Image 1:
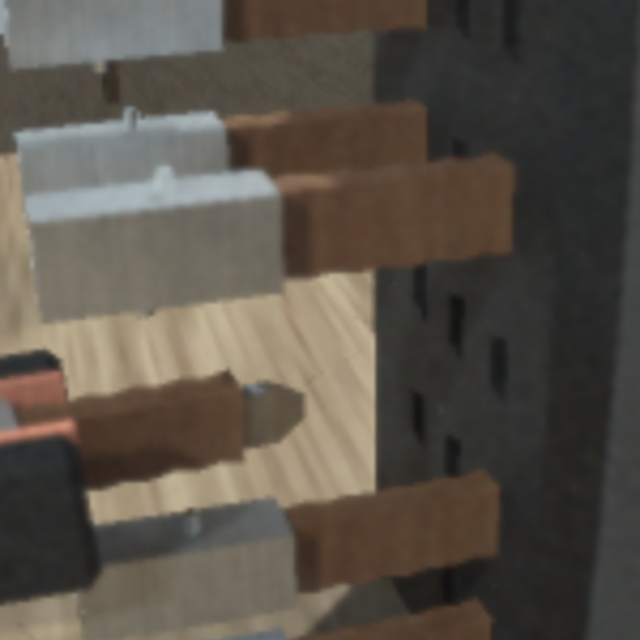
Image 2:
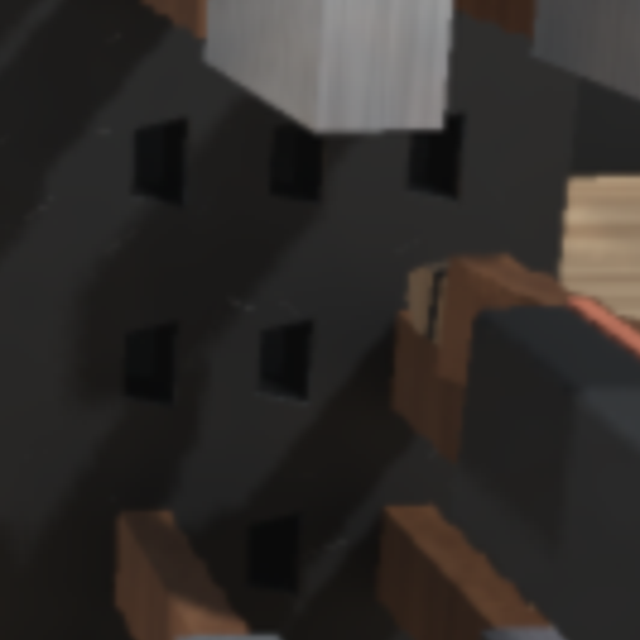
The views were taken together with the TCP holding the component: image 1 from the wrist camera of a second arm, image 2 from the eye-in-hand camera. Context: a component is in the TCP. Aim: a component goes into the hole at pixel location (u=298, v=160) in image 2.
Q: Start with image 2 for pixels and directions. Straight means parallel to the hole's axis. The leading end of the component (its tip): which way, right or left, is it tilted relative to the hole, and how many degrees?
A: Left, 6°
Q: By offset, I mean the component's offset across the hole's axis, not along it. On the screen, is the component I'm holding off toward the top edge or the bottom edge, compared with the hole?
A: bottom
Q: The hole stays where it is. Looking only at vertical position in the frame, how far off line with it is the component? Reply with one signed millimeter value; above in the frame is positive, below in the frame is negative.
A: -4.7 mm
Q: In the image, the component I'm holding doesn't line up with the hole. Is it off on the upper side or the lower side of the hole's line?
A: lower
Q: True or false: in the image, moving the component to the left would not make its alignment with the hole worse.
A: True
